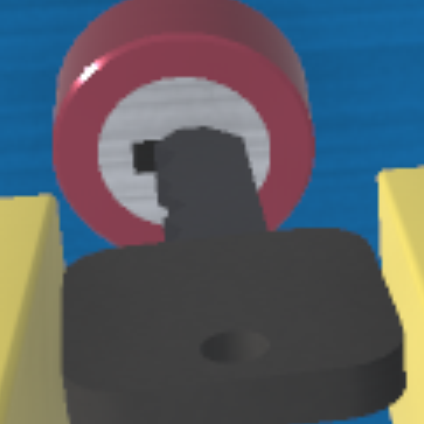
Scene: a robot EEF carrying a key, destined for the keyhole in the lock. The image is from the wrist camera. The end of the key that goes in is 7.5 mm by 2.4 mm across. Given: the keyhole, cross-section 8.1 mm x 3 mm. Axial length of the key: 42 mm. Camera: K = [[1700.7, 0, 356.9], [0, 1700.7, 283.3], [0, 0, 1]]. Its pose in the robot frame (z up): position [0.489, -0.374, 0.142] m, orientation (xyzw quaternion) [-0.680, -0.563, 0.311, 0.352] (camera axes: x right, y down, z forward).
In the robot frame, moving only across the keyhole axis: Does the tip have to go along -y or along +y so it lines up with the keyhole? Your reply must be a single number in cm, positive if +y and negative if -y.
-0.07
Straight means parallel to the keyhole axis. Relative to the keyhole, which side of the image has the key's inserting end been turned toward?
Left
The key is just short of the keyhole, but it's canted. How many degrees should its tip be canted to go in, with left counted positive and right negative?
-3°
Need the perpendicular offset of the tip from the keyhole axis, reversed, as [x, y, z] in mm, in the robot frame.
[-0.1, -0.7, -1.3]
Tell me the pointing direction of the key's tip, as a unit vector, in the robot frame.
[-0.99, 0.01, -0.15]
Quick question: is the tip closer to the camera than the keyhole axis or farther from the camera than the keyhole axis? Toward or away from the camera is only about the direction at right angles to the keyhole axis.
Closer
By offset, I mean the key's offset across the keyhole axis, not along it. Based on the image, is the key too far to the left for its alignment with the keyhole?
No
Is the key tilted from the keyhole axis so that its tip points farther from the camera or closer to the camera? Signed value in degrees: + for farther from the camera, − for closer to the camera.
9
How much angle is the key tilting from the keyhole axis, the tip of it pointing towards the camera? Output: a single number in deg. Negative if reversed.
-9
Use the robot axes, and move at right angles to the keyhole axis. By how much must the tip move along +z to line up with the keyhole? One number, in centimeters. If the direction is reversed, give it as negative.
-0.13
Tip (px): [192, 142]
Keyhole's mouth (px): [184, 154]
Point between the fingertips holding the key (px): [227, 306]
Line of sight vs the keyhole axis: 29°
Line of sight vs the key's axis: 21°
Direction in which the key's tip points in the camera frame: [-0.15, -0.42, 0.89]
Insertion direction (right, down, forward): [-0.10, -0.56, 0.83]
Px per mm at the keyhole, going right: 12.8
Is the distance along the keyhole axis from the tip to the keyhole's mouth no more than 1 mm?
Yes
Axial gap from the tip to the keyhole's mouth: 0.04 cm
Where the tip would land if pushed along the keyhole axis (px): [192, 139]
